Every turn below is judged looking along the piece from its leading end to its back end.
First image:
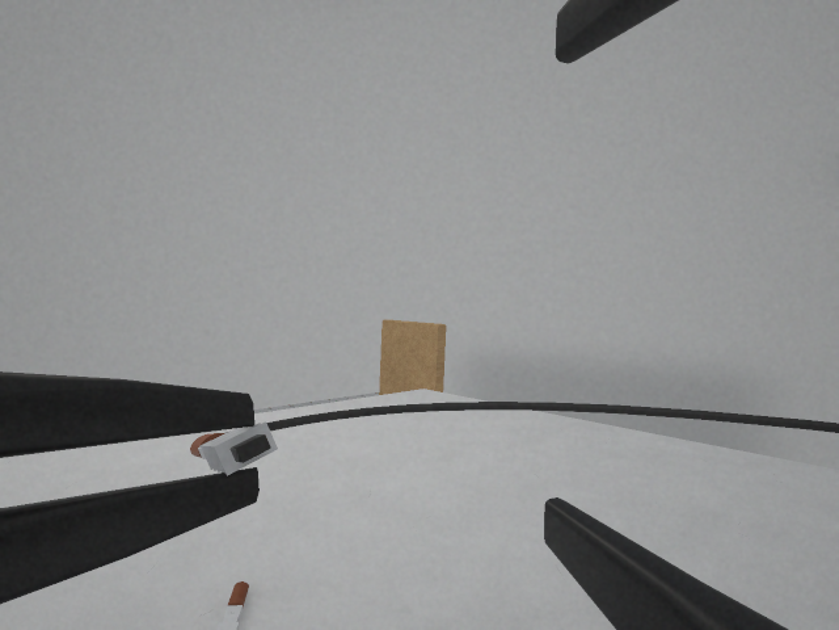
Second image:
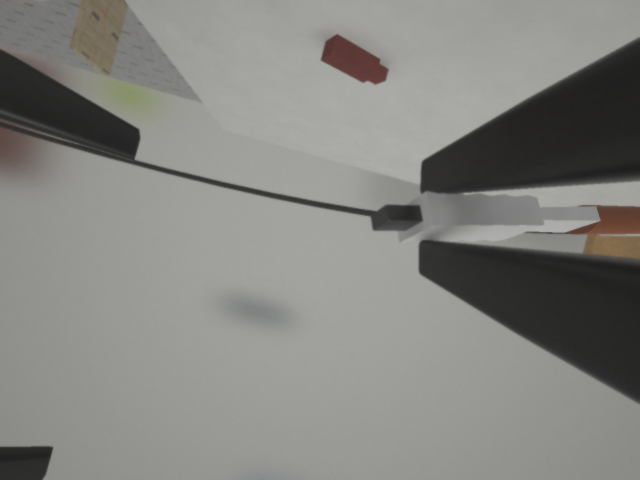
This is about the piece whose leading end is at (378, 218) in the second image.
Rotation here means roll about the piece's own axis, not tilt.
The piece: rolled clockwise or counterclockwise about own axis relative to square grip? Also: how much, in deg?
19° counterclockwise

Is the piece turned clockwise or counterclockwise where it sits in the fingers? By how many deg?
19° counterclockwise

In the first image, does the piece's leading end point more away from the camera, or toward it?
Toward
